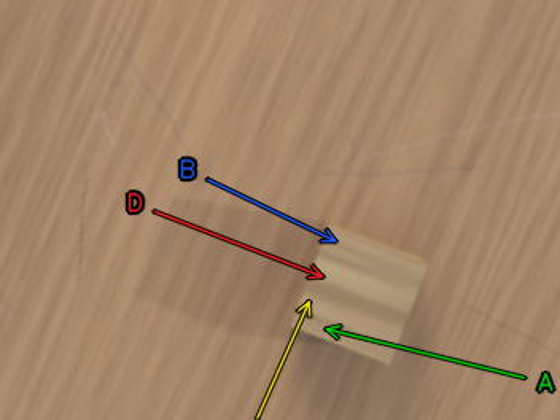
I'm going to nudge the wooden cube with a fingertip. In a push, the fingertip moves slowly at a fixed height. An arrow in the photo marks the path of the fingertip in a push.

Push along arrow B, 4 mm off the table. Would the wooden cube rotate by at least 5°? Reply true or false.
true

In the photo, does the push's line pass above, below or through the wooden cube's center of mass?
Above it
